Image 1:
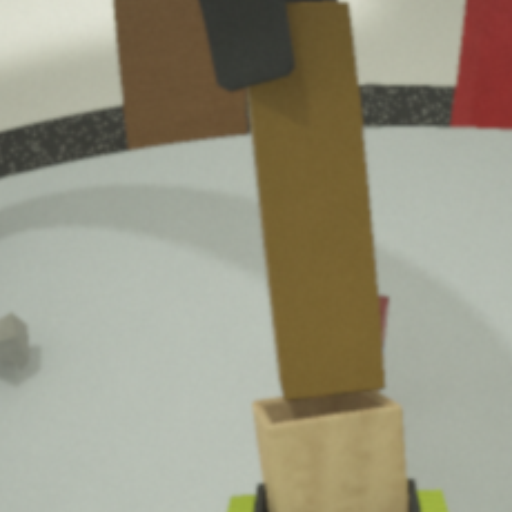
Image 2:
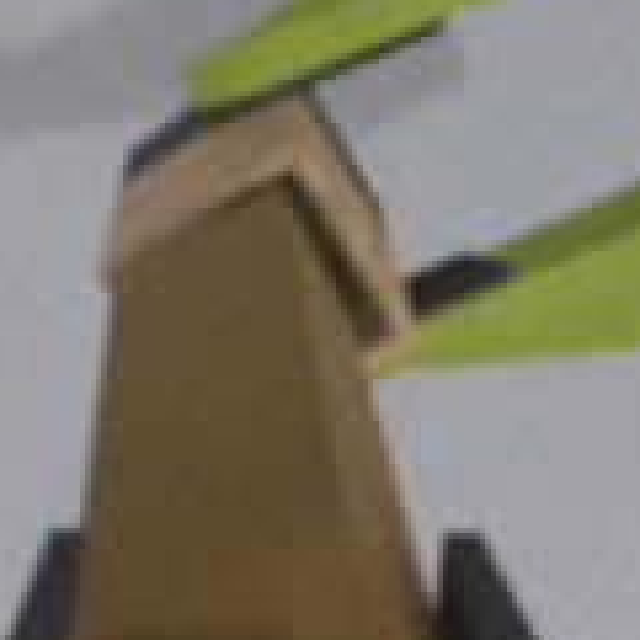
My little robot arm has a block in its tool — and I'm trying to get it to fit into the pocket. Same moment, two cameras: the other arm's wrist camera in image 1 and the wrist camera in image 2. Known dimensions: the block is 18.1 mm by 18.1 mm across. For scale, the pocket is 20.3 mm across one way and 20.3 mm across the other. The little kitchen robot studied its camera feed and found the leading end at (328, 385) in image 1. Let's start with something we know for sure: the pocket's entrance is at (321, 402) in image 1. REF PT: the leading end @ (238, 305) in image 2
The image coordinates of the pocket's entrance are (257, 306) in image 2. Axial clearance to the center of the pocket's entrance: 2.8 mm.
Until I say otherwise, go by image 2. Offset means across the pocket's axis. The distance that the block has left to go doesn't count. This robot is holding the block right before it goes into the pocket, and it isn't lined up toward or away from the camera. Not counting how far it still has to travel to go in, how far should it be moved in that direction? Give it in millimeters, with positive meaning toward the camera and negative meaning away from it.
-1.1 mm
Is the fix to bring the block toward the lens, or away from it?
Away from the lens, 1.1 mm.
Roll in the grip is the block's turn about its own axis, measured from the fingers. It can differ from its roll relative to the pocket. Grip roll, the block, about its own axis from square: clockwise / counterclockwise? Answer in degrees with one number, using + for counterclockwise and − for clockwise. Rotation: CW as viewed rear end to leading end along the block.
28
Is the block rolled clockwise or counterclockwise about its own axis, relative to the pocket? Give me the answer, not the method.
clockwise
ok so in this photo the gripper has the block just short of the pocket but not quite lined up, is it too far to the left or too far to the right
too far to the left
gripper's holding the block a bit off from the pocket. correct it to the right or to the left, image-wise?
to the right
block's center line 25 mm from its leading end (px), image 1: (315, 253)
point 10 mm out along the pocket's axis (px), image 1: (315, 350)
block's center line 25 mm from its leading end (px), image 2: (246, 403)
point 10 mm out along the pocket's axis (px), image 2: (258, 342)
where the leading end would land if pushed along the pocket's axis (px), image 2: (238, 295)
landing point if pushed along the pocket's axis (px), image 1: (330, 399)
